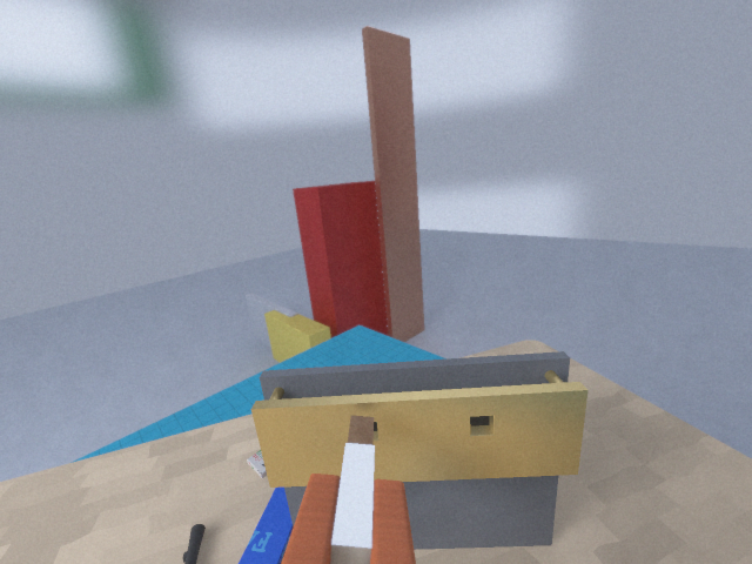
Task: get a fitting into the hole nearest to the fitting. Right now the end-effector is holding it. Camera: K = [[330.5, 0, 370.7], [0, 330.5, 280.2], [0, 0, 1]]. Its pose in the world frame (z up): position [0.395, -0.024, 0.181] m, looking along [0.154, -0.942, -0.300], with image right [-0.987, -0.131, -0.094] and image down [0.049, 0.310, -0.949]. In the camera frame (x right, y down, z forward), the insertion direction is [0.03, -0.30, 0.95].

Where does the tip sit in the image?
(361, 425)

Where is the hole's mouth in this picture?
(366, 432)

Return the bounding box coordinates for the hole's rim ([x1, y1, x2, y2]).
[354, 422, 378, 441]

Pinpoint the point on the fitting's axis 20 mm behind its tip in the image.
(358, 466)

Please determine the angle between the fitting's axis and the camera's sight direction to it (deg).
41

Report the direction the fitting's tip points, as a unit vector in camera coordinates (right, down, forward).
[0.03, -0.30, 0.95]

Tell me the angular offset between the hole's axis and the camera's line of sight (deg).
42

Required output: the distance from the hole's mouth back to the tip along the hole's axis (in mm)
8.0

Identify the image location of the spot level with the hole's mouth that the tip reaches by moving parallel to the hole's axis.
(362, 411)

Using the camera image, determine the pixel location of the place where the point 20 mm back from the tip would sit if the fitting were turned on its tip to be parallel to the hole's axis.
(358, 466)

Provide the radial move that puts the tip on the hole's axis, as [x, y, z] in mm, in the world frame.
[-0.5, 0.0, -10.7]

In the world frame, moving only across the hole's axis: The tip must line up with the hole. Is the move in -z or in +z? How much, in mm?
10.7 mm -z

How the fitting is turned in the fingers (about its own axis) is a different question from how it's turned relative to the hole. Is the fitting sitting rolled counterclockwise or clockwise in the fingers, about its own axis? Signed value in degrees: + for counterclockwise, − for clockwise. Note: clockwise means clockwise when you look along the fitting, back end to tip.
0

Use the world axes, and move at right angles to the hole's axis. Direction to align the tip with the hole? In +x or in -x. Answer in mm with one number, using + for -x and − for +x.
0.5

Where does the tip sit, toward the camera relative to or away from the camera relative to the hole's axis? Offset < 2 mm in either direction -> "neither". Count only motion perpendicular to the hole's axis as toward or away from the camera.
Toward

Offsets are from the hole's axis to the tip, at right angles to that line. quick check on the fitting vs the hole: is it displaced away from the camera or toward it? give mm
toward the camera, 10.5 mm

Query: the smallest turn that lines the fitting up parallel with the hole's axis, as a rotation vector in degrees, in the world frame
[0, 0, 0]

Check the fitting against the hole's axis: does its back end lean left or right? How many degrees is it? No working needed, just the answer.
0°

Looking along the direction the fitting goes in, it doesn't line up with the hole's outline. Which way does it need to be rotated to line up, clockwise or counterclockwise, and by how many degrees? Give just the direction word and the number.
counterclockwise 10

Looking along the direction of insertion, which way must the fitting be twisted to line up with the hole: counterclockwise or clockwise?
counterclockwise
